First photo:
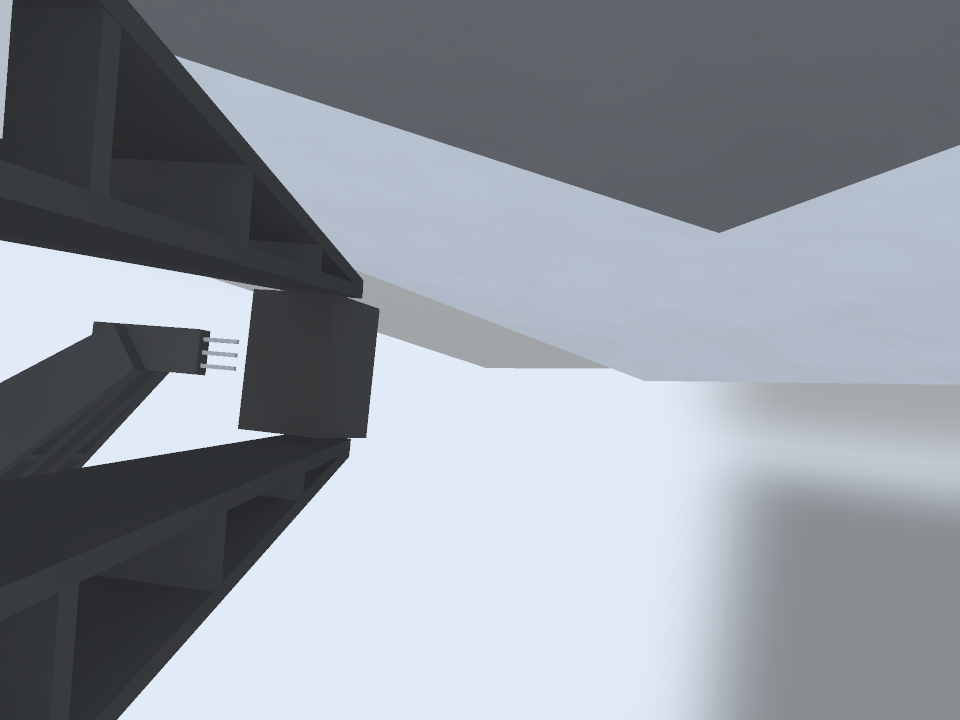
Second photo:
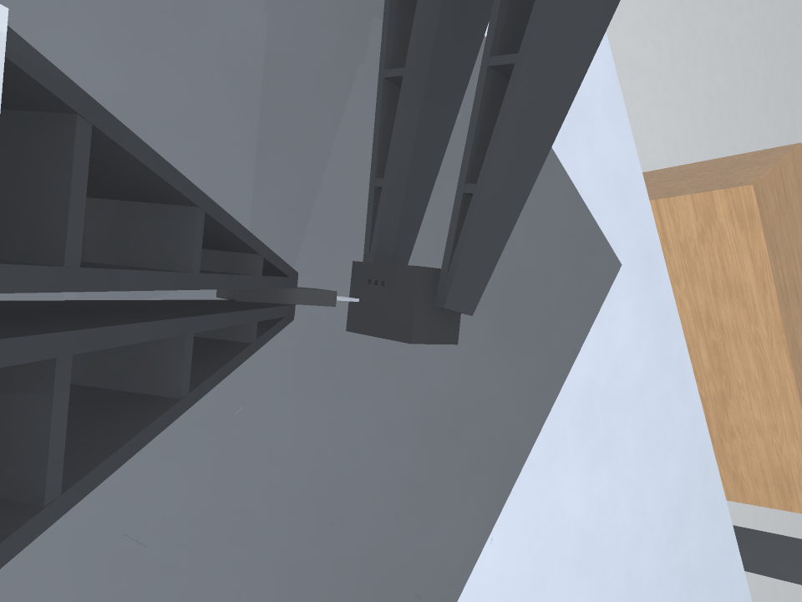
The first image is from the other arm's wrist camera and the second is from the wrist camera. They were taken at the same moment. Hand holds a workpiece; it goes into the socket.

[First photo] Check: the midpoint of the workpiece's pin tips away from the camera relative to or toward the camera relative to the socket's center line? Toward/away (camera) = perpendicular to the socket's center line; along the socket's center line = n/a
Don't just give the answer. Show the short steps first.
The first photo: tip at (236, 355), socket at (262, 347)
The second photo: tip at (351, 299), socket at (375, 282)
Let g be the gap along the axis, d the offset away from the first photo's camera, and s the offset downward in the first photo
s ≈ 1.8 mm
In the first photo it looks 4.7 mm out along the axis: 0.84 g - 0.54 d = 4.7
In the second photo it looks 4.4 mm across the axis (down is positive): 1.0 d + 0.06 s = 4.4
Solving: g = 8.4 mm, d = 4.3 mm
Answer: away
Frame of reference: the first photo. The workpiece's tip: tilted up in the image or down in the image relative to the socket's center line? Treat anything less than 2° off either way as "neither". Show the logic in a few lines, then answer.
Tip at (236, 355)
20 mm back along its center line: (149, 348)
If it were straight, that would be at (149, 348)
The difference has a component of 0.0 px down in the image
At about 5.1 px/mm, that's 0.0 / 5.1 = 0.0 mm
Its back end leans asin(0.0 / 20) = 0° that way
Answer: neither
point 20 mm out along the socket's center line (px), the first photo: (170, 340)
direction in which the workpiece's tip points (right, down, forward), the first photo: [0.95, 0.07, -0.31]
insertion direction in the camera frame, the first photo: [0.95, 0.07, -0.31]
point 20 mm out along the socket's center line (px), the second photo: (308, 276)
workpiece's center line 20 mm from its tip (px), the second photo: (279, 294)
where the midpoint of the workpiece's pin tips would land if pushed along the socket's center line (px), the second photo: (378, 301)
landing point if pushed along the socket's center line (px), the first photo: (274, 358)
